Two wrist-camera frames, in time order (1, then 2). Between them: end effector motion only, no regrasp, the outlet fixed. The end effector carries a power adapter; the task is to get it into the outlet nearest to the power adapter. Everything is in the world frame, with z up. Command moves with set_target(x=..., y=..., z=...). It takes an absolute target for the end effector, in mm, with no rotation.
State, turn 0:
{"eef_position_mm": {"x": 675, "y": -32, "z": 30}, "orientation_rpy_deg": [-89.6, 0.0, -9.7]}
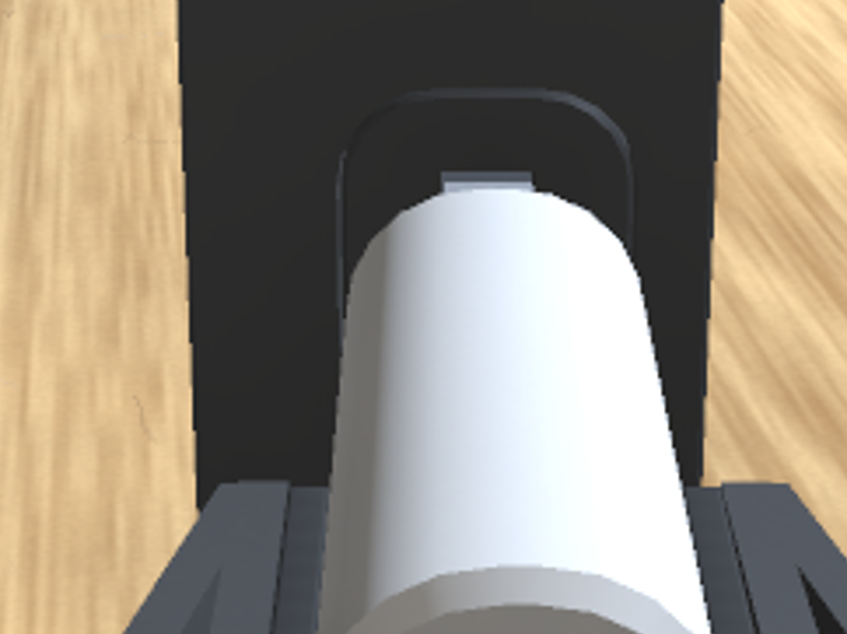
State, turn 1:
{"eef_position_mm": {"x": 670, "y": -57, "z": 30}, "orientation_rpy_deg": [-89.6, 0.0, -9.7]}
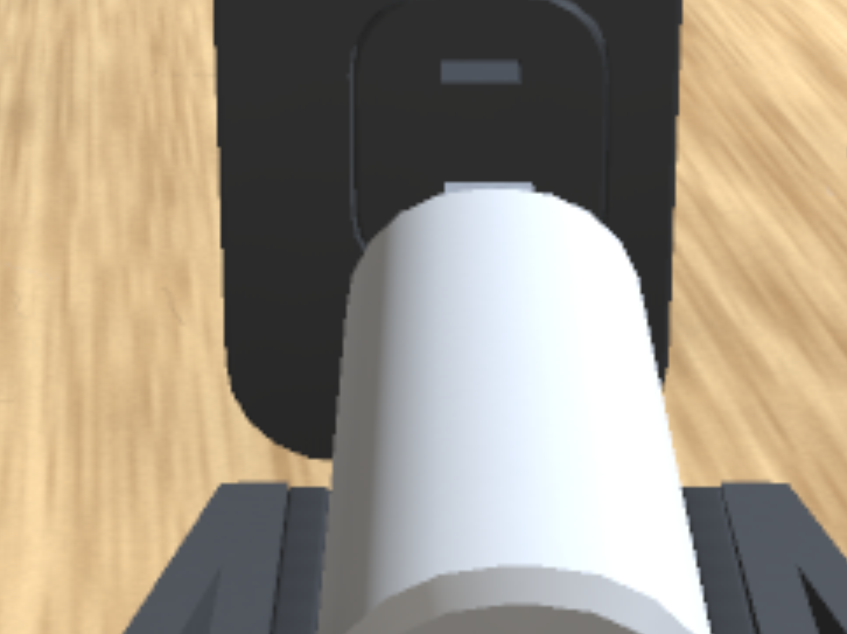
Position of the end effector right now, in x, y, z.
{"x": 670, "y": -57, "z": 30}

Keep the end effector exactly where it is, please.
set_target(x=670, y=-57, z=30)
